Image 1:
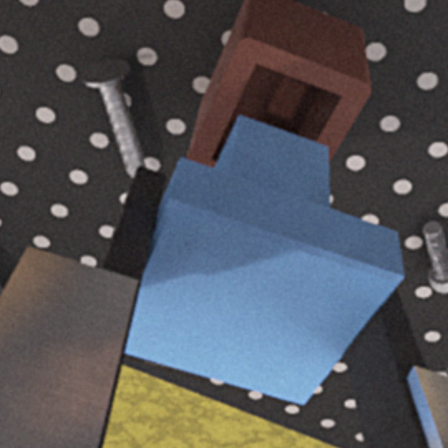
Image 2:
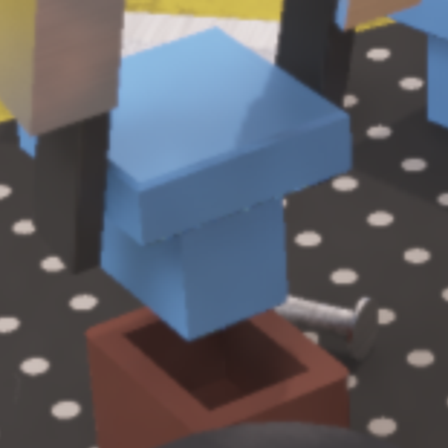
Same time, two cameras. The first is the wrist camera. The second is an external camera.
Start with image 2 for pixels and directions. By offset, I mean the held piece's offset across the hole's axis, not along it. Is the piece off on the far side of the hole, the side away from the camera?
Yes

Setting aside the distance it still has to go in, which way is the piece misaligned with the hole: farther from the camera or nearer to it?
Farther

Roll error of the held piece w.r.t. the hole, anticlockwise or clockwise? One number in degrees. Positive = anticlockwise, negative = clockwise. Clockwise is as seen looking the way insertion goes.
+0.2

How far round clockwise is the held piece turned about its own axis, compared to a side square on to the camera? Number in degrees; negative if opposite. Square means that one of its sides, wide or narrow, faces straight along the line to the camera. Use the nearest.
-29.5
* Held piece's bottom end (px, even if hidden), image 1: (259, 175)
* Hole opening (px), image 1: (274, 129)
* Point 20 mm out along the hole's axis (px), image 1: (269, 184)
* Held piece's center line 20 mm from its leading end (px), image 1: (252, 238)
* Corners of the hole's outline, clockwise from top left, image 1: (255, 63), (342, 96), (290, 187), (210, 159)
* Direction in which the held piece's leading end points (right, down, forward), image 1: [0.06, -0.53, 0.85]
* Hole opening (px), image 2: (215, 352)
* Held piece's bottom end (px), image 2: (194, 289)
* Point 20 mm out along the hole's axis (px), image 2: (208, 259)
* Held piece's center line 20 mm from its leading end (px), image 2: (187, 195)
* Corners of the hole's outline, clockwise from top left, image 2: (121, 334), (220, 296), (310, 370), (209, 411)
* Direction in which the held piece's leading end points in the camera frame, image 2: [0.03, 0.81, 0.58]
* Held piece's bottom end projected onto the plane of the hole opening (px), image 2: (197, 335)
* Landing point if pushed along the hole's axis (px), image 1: (262, 148)
